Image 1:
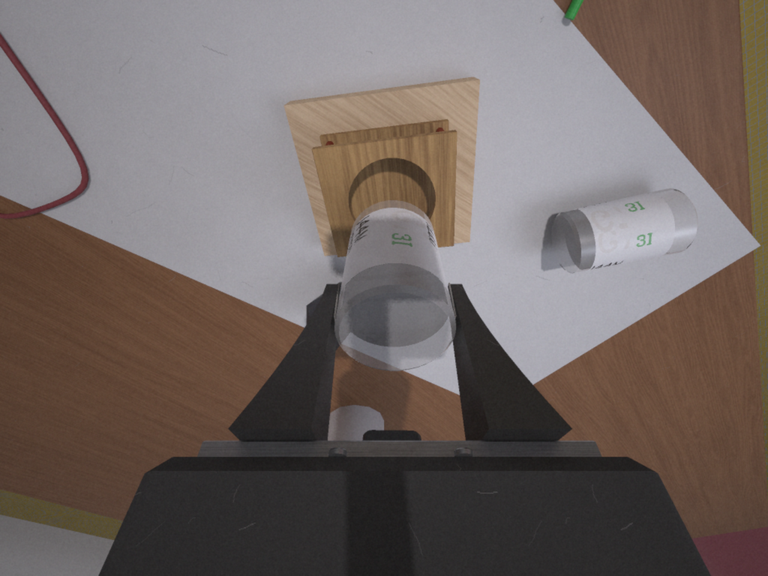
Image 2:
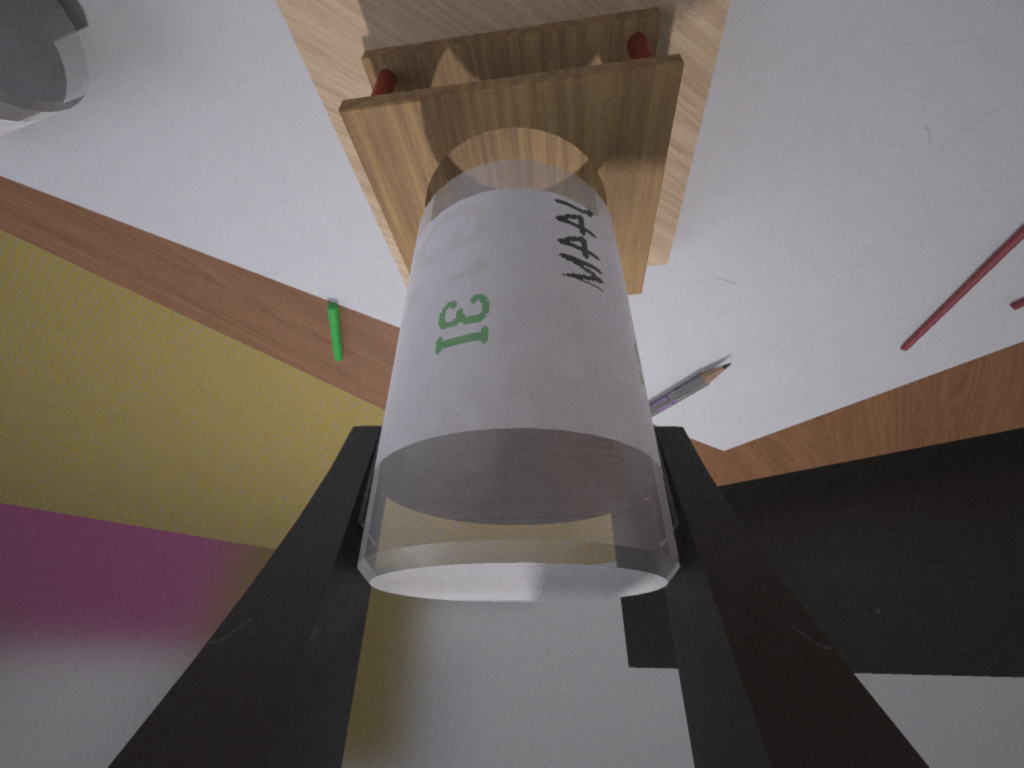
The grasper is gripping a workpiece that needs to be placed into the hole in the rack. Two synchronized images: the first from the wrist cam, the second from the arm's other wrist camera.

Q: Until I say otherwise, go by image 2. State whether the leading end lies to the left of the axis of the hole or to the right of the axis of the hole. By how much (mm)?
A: 0.1 mm right
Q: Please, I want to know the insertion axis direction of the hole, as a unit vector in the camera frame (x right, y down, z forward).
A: [0.01, -0.84, 0.54]
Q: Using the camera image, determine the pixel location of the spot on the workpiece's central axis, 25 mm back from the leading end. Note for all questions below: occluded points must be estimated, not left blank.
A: [516, 327]
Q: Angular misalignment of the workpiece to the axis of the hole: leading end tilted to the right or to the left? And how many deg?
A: 0°
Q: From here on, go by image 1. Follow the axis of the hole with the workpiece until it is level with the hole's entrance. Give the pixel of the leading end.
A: [391, 218]
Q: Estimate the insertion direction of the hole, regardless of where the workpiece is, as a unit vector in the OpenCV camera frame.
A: [0.00, -0.62, 0.78]
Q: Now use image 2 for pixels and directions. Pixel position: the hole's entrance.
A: [515, 221]
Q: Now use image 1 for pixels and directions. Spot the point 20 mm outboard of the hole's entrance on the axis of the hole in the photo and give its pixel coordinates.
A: [392, 217]
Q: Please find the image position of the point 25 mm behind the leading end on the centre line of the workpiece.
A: [393, 262]
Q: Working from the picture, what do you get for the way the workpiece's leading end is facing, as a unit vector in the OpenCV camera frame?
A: [0.01, -0.62, 0.78]
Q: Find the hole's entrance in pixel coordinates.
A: [391, 202]
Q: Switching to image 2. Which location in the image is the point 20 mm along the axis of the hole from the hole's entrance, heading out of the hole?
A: [515, 267]
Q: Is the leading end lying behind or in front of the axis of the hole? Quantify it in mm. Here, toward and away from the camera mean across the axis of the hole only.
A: 10.5 mm in front
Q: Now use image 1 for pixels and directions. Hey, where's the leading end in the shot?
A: [392, 238]
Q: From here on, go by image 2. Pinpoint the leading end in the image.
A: [516, 249]
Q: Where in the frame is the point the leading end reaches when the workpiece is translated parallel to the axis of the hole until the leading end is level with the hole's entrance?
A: [516, 188]
